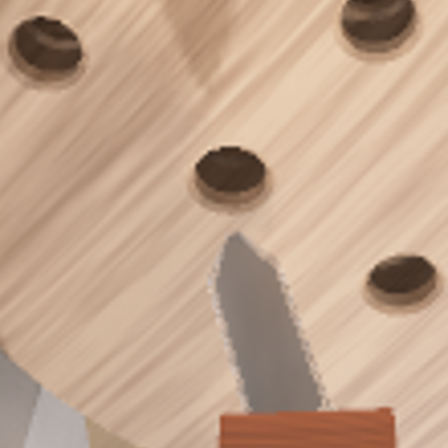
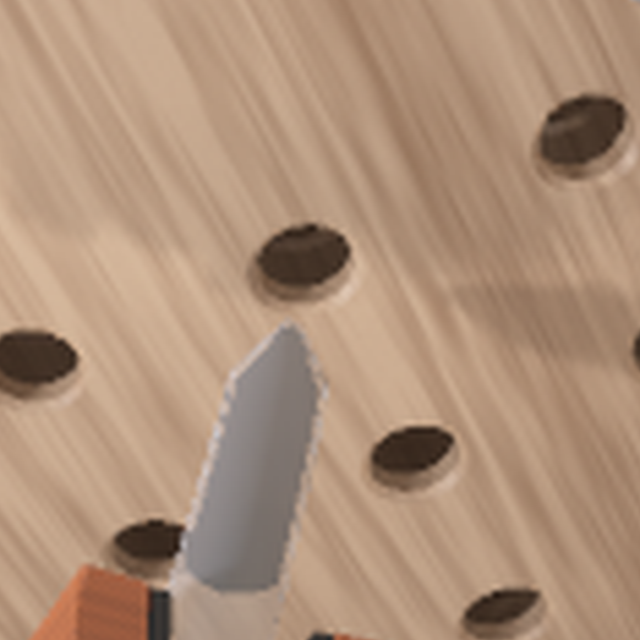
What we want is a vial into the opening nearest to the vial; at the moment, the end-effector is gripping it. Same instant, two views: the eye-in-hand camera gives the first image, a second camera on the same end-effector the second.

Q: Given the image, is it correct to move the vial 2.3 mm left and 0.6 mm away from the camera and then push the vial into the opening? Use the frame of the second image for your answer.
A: Not yet. That move goes the wrong way. Swing the vial's tail end 13° right and 7° toward the camera, pivoting on its tip. Move the vial 2.3 mm right and 0.6 mm away from the camera. Then slide it straight in.
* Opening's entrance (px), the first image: (230, 180)
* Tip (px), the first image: (232, 236)
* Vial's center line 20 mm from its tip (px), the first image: (263, 334)
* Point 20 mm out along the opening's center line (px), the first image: (223, 257)
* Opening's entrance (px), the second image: (306, 270)
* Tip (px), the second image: (292, 328)
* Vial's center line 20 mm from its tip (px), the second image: (258, 466)
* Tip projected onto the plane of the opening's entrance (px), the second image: (284, 269)
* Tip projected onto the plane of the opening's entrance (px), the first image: (236, 192)

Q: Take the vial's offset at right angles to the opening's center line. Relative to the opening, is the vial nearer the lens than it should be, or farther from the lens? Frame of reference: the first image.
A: Farther

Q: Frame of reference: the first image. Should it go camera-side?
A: Yes.
